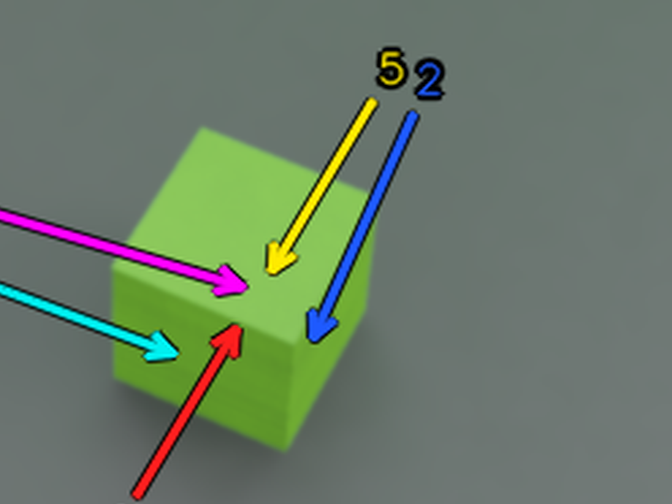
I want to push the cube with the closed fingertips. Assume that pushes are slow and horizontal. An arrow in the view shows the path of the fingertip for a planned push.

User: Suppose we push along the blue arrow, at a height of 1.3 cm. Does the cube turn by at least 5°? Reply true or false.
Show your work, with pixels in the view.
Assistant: The push goes from [413, 115] to [313, 337].
In the view, it goes mostly down.
The center of mass is at [243, 289]. Projected to the push's height, it's at [242, 303].
The push's line passes right of the center of mass.
Pushing down, right of the center of mass, turns it clockwise.
Answer: true
